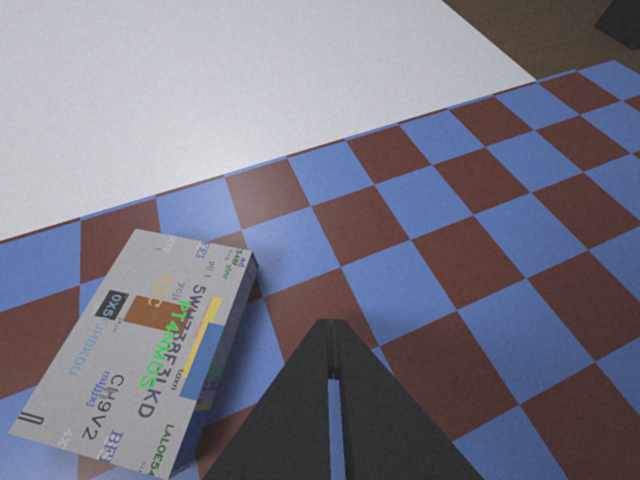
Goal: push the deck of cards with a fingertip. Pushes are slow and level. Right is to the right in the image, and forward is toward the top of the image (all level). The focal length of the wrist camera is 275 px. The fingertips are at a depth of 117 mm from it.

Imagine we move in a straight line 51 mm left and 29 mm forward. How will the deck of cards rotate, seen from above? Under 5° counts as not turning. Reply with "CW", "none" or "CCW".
CCW

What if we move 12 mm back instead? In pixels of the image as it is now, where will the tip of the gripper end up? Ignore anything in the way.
[331, 354]

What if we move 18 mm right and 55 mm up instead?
[406, 275]
